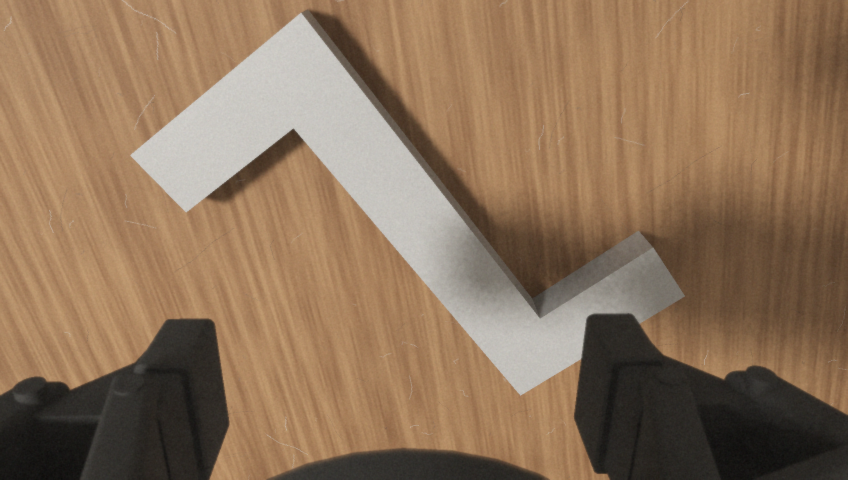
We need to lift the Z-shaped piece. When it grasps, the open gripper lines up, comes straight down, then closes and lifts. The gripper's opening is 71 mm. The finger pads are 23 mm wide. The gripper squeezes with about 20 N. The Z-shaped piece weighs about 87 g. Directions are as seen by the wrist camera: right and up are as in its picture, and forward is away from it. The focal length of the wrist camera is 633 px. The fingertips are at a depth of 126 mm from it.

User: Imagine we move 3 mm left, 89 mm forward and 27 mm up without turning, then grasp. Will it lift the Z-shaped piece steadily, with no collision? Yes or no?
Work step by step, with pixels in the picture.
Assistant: Open fingertips: (297, 238) and (505, 237)
Their height above the table: 19 mm
Way in: clear.
Between the pads: nothing. They close 4 mm short of it.
Answer: No
